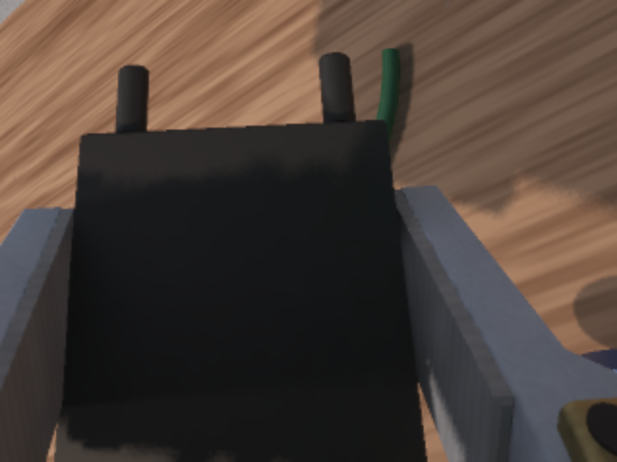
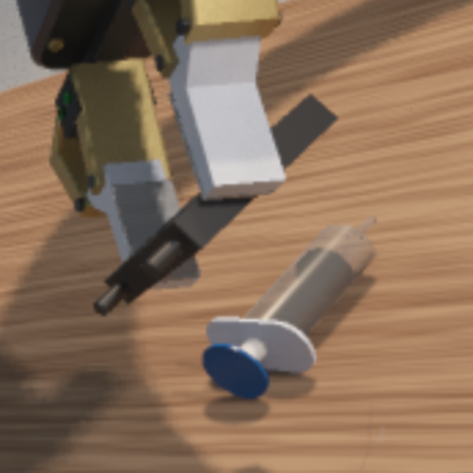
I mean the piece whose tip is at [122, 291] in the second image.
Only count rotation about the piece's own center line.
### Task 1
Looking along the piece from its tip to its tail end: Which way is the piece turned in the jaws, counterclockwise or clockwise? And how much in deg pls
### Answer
clockwise, 8 degrees
